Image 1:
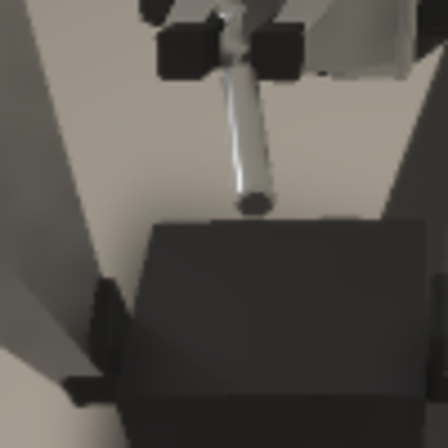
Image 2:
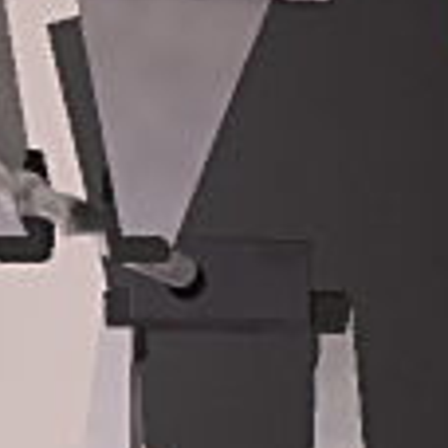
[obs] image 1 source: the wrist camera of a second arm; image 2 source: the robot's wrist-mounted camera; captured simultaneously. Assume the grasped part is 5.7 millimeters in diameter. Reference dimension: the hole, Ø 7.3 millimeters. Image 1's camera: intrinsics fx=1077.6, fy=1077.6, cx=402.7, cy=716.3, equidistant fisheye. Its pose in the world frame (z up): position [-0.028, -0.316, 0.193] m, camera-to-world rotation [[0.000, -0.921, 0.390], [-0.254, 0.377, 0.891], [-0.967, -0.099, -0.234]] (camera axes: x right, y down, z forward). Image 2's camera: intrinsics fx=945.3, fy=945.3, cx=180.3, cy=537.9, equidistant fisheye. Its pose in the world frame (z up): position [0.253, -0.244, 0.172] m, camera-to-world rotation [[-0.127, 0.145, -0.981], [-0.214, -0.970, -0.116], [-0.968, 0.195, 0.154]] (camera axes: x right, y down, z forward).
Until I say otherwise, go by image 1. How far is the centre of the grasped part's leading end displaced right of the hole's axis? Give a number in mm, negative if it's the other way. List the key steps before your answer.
Leading end at (254, 205), hole at (243, 258)
Gap along the axis ≈ 11.5 mm
Pushed straight in, it lands at (245, 260)
Its miss has a component of 2.4 px right
Scale that way ≈ 7.69 px/mm
Offset = 2.4 / 7.69 = 0.3 mm
So: 0.3
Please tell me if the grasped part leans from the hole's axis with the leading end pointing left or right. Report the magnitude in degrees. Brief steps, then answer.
Leading end at (254, 205)
50 mm back along its center line: (234, 31)
If it were straight, that would be at (286, 25)
The difference has a component of 50.2 px left
At about 5.93 px/mm, that's 50.2 / 5.93 = 8.5 mm
Its back end leans asin(8.5 / 50) = 10° that way, so its leading end points right
So: 10° right
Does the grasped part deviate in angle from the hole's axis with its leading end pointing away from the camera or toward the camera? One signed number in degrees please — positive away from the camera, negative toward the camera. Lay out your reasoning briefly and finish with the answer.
Leading end at (254, 205)
50 mm back along its center line: (234, 31)
If it were straight, that would be at (286, 25)
The difference has a component of 11.0 px away from the camera
At about 4.81 px/mm, that's 11.0 / 4.81 = 2.3 mm
Its back end leans asin(2.3 / 50) = 3° that way, so its leading end points toward the camera
So: -3
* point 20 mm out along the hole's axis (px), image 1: (259, 166)
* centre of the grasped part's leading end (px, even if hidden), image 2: (180, 271)
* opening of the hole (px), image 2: (186, 281)
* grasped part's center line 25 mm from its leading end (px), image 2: (133, 247)
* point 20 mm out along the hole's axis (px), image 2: (173, 266)
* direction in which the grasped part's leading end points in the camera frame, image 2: [0.29, -0.12, 0.95]
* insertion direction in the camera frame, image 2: [0.11, -0.14, 0.98]
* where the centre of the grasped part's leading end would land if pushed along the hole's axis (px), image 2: (187, 279)
